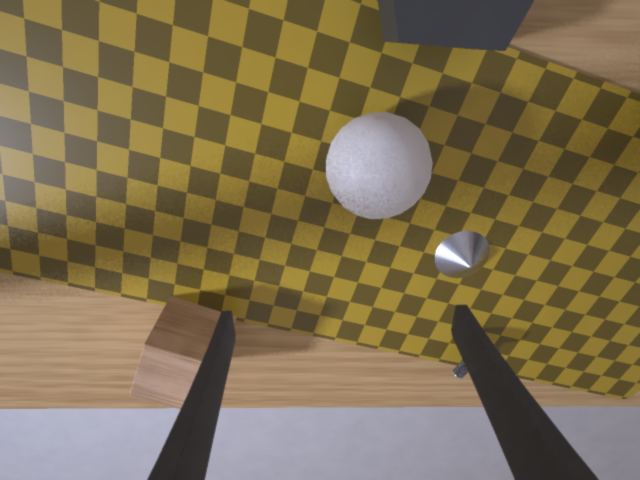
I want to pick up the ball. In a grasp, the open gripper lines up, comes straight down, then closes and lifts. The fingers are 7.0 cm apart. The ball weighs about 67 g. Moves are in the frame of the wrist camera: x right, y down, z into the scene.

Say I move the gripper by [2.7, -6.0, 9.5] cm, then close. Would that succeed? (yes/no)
yes

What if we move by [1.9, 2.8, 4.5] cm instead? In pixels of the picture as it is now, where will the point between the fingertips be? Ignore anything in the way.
[381, 362]

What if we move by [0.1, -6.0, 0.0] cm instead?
[348, 132]

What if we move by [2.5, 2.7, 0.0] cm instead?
[421, 403]
